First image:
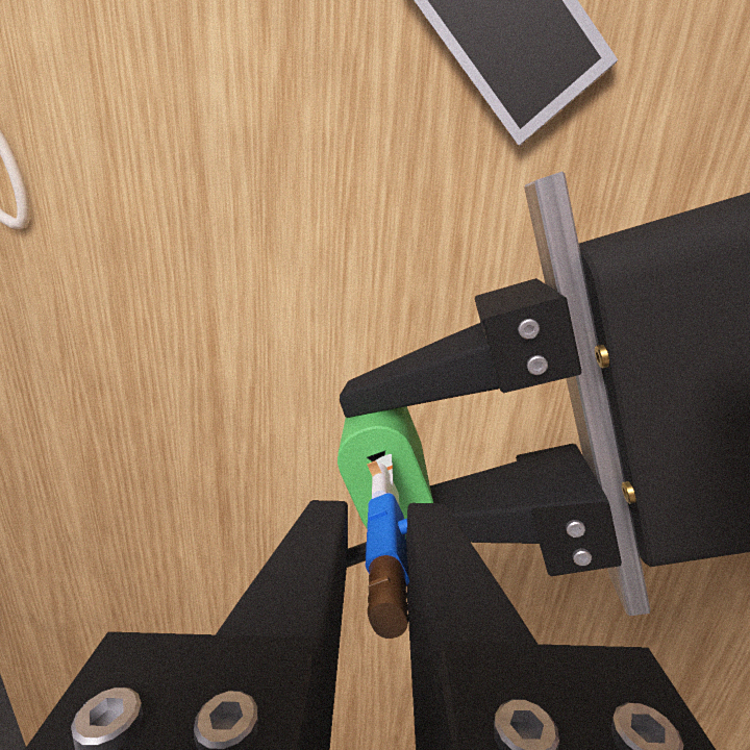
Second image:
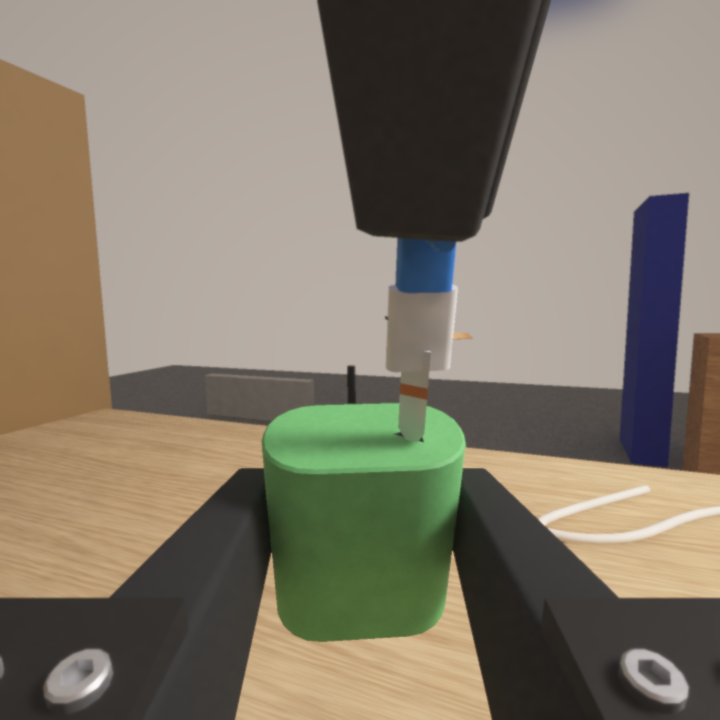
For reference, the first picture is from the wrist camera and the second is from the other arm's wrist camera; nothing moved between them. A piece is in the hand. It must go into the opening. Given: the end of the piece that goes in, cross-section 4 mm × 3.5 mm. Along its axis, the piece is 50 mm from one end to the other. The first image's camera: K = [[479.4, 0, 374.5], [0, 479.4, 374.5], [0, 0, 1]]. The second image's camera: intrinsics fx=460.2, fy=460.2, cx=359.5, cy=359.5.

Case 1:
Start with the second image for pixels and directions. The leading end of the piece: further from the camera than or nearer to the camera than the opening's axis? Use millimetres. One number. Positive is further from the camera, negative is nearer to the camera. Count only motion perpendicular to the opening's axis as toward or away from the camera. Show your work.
The second image: tip at (412, 439), opening at (411, 433)
The first image: tip at (385, 457), opening at (378, 459)
Let g be the gap along the axis, d the offset away from the second image's camera, and s the offset to the right in the second image
s ≈ 0.2 mm
In the second image it looks -0.8 mm out along the axis: 0.84 g + 0.55 d = -0.8
In the first image it looks 1.7 mm across the axis (right is positive): -0.98 d - 0.18 s = 1.7
Solving: g = 0.2 mm, d = -1.8 mm
Answer: -1.8

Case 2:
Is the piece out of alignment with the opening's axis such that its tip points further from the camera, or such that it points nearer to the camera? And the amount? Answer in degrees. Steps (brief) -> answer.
Tip at (412, 439)
20 mm back along its center line: (421, 311)
If it were straight, that would be at (421, 311)
The difference has a component of 0.0 px further from the camera
At about 2.4 px/mm, that's 0.0 / 2.4 = 0.0 mm
Its back end leans asin(0.0 / 20) = 0° that way
Answer: 0°

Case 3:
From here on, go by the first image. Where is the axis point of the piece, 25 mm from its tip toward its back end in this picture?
(386, 516)

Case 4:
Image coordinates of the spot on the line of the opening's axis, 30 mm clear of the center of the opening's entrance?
(376, 534)

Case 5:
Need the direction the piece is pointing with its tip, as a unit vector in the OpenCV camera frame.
[0.01, -0.26, 0.97]

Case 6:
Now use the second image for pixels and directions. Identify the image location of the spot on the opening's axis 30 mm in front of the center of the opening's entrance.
(425, 231)

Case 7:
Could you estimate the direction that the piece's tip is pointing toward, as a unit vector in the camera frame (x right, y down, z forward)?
[-0.01, 0.91, 0.41]

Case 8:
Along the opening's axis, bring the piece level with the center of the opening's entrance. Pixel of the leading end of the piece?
(412, 440)

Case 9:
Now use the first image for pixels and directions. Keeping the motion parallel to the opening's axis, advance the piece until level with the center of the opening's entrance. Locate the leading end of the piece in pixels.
(385, 457)
